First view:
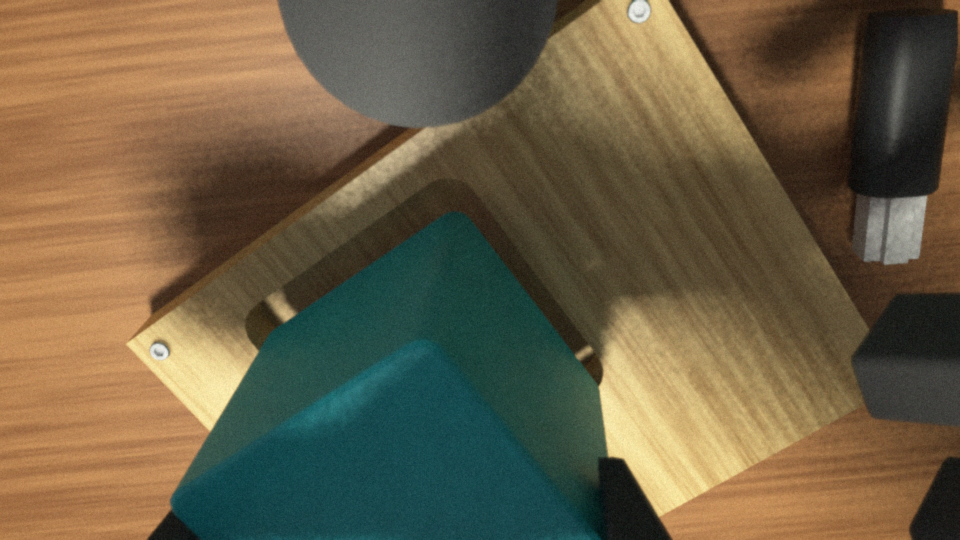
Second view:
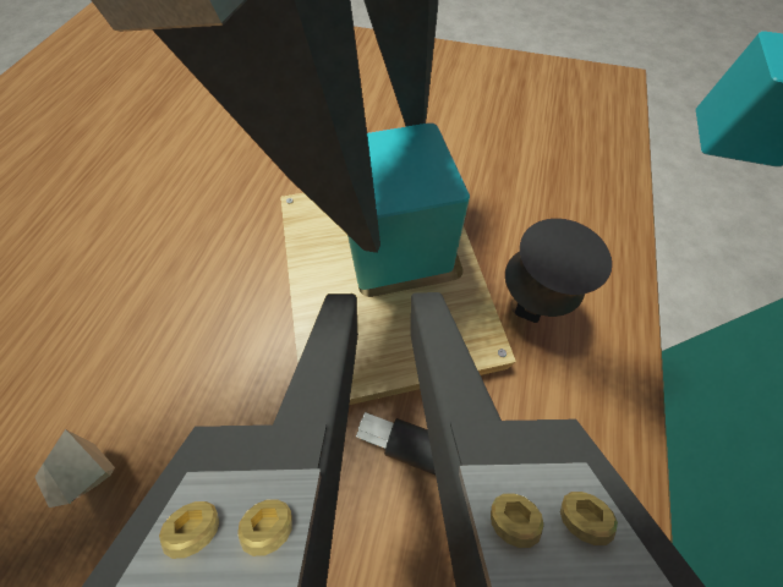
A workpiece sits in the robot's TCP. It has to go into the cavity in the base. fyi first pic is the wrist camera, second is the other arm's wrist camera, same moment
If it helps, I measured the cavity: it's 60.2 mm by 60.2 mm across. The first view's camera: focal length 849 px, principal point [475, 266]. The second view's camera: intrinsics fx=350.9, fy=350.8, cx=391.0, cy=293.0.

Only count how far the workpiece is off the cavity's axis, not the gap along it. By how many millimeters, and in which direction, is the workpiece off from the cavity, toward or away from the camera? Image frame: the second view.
0.8 mm toward the camera
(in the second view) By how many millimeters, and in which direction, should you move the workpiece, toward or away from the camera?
0.8 mm away from the camera
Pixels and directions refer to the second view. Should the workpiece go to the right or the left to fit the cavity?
It should go to the right.
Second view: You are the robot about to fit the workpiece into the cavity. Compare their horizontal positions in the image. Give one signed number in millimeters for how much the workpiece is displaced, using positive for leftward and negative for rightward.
+3.1 mm
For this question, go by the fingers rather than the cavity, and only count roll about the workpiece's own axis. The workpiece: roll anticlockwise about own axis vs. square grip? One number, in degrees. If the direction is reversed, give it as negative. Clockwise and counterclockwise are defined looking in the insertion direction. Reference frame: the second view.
+31
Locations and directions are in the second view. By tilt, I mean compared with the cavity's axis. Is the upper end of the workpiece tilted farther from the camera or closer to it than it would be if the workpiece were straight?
farther
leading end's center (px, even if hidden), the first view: [433, 366]
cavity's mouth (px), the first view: [425, 351]
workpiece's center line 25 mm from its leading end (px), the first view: [419, 432]
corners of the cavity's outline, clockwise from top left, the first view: [232, 321], [455, 165], [615, 380], [400, 508]
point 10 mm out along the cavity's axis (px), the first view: [422, 373]
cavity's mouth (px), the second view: [401, 244]
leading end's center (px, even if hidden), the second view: [396, 243]
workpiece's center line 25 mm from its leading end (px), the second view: [395, 214]
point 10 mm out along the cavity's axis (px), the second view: [402, 234]
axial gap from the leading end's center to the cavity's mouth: 2.1 mm
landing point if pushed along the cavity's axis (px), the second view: [396, 245]
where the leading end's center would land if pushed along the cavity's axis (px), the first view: [434, 361]
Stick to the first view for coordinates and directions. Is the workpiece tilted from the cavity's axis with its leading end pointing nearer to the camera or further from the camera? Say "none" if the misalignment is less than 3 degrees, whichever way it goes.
none
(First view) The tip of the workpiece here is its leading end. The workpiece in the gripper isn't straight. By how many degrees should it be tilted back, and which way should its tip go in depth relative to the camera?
2°, tip away from the camera
